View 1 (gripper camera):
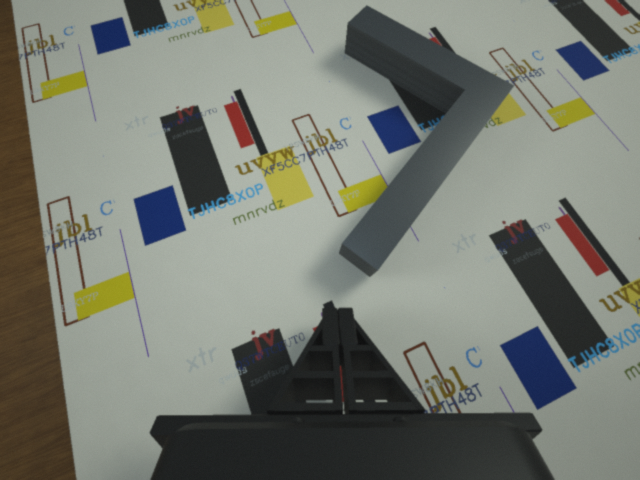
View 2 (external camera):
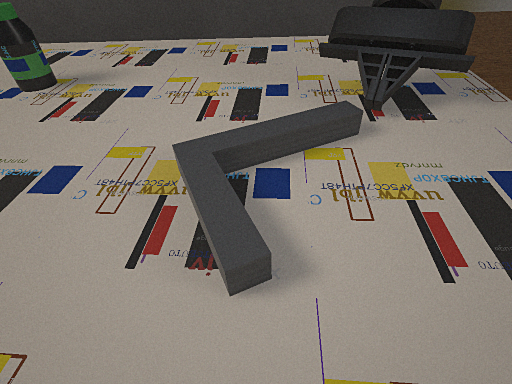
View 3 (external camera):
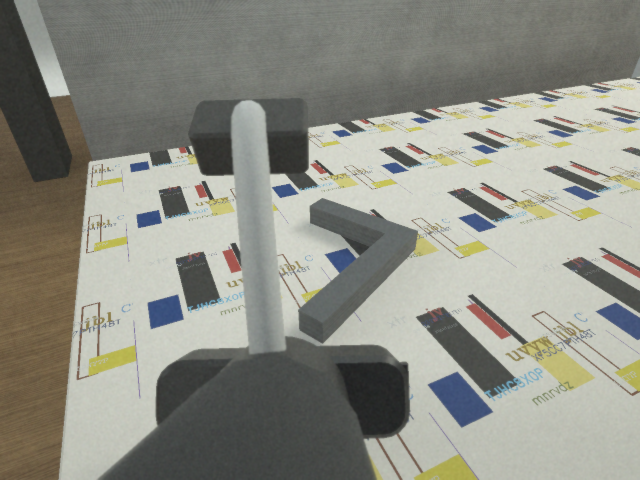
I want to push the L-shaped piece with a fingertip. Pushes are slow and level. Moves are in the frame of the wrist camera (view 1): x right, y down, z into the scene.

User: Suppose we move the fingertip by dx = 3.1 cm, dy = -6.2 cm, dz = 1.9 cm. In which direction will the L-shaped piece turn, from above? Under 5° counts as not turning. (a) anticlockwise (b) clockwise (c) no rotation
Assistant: c
